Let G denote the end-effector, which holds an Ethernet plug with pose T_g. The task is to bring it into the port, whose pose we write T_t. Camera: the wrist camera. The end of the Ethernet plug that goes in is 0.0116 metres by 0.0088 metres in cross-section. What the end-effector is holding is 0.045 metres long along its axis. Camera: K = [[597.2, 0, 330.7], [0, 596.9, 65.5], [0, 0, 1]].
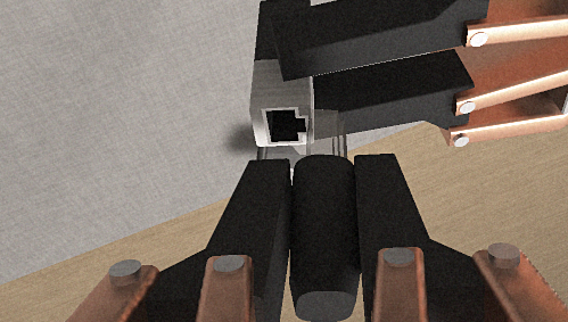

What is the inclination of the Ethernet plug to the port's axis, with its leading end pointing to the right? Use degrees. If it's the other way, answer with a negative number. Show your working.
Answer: Leading end at (321, 124)
30 mm back along its center line: (323, 235)
If it were straight, that would be at (323, 235)
The difference has a component of 0.4 px to the right
At about 4.79 px/mm, that's 0.4 / 4.79 = 0.1 mm
Its tail end leans asin(0.1 / 30) = 0° that way
Answer: 0
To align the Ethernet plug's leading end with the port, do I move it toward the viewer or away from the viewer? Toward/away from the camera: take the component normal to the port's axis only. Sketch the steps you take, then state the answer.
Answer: Leading end at (321, 124), port at (282, 126)
Gap along the axis ≈ 0.5 mm
Pushed straight in, it lands at (321, 123)
Its miss has a component of 3.5 px toward the viewer
Scale that way ≈ 2.64 px/mm
Offset = 3.5 / 2.64 = 1.3 mm
Answer: Away
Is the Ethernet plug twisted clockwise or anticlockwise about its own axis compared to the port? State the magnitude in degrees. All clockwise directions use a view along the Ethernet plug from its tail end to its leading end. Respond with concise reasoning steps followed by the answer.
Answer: Across its leading end, its midline runs from (303, 123) to (339, 125)
Matched to the port, that would run from (303, 125) to (339, 123)
So it's rolled about 10° clockwise
Answer: Clockwise, 10°
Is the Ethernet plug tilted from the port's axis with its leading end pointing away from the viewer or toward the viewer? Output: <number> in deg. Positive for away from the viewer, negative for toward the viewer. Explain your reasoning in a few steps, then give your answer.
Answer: Leading end at (321, 124)
30 mm back along its center line: (323, 235)
If it were straight, that would be at (323, 235)
The difference has a component of 0.0 px toward the viewer
At about 2.49 px/mm, that's 0.0 / 2.49 = 0.0 mm
Its tail end leans asin(0.0 / 30) = 0° that way
Answer: 0
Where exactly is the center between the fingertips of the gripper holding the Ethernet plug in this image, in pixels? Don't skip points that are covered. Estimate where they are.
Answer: (323, 189)
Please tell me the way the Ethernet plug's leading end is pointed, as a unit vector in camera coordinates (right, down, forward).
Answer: [-0.03, -0.70, 0.72]
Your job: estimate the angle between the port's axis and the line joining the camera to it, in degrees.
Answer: 50°
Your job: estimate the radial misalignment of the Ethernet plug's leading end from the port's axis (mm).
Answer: 9.7 mm
